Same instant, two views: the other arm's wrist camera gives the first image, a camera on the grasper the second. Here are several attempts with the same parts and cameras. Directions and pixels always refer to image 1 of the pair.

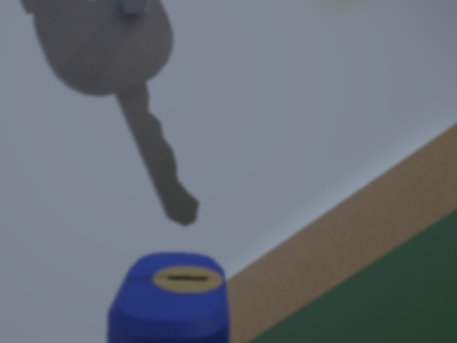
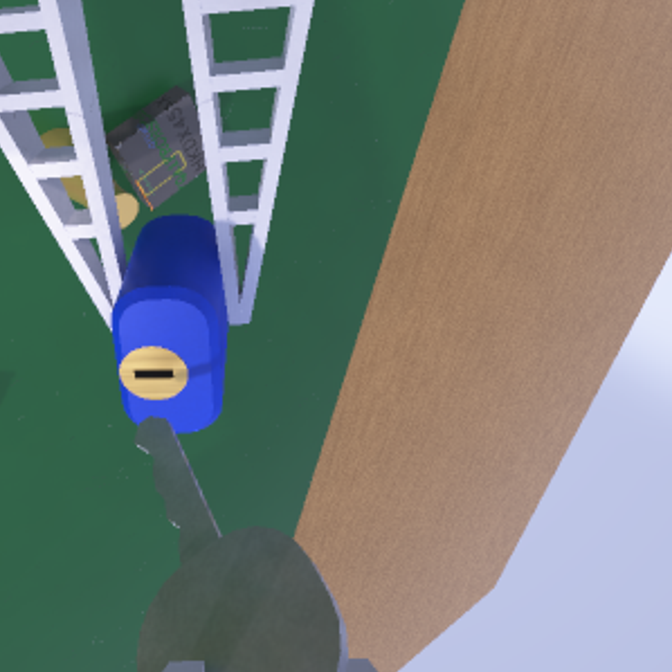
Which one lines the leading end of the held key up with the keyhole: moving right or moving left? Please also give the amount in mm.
0 mm
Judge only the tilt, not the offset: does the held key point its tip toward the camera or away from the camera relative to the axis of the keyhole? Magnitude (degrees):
2.9 degrees toward

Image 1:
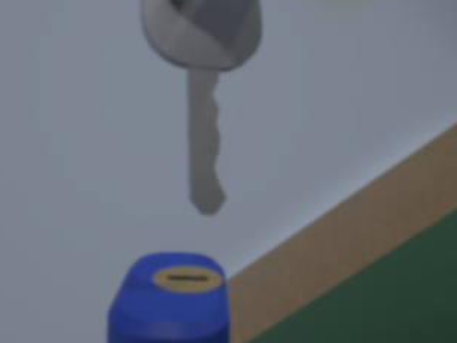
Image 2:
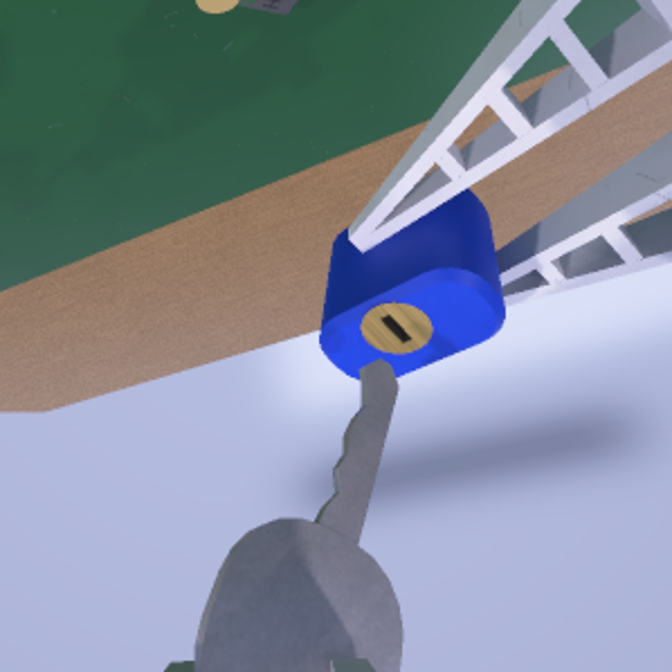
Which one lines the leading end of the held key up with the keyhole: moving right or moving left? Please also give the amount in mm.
4 mm left
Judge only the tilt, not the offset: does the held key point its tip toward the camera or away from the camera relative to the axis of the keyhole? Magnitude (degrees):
16.1 degrees toward

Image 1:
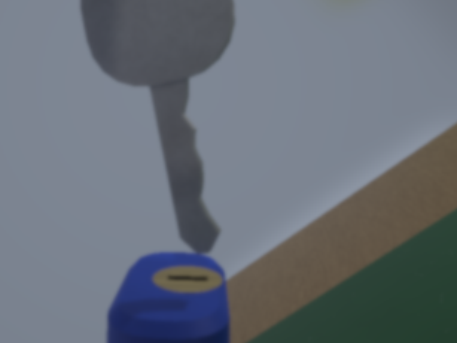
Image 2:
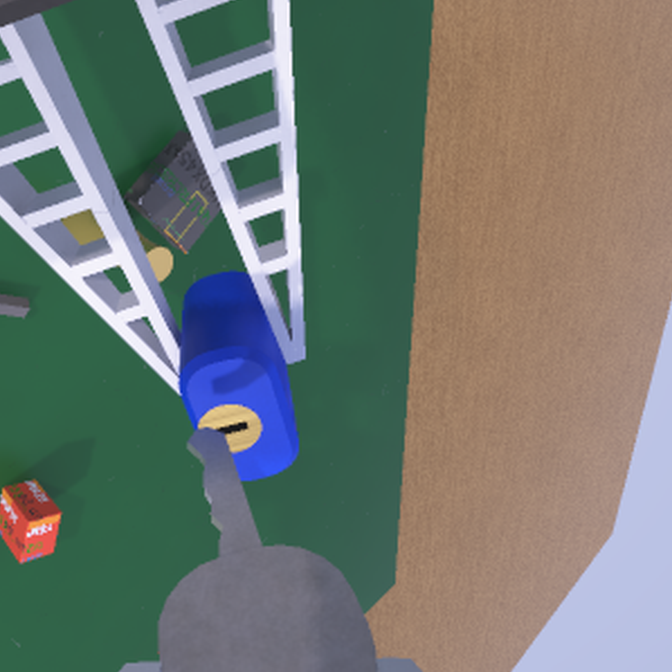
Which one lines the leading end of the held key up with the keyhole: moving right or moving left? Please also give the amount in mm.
3 mm left
